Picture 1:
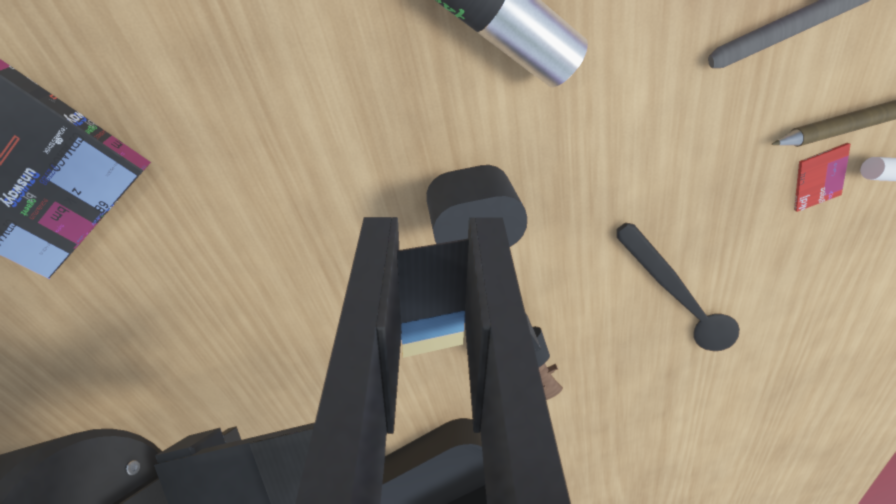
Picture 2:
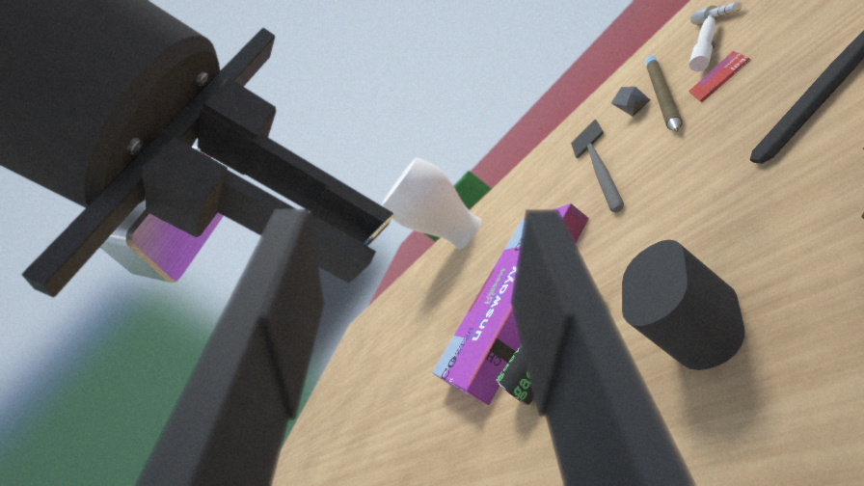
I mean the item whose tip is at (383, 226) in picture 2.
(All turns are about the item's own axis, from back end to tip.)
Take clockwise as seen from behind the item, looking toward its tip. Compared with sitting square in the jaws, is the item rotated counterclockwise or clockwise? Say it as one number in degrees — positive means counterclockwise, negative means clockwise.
16

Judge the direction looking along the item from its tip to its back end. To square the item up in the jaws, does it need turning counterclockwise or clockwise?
counterclockwise

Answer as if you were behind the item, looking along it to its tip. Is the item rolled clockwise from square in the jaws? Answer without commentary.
no
